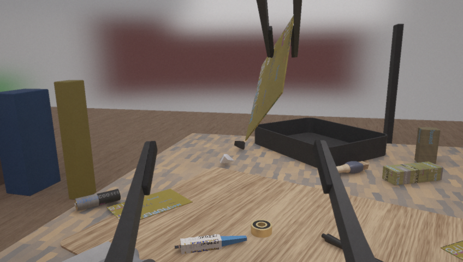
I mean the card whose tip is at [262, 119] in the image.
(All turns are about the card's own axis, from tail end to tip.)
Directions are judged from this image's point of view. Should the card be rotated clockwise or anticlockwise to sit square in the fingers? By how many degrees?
31° anticlockwise

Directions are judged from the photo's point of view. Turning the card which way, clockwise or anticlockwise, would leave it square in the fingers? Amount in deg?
31° anticlockwise

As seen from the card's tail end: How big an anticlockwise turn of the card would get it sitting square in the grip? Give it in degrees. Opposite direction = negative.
-31

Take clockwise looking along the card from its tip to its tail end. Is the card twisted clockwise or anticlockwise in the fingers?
Clockwise
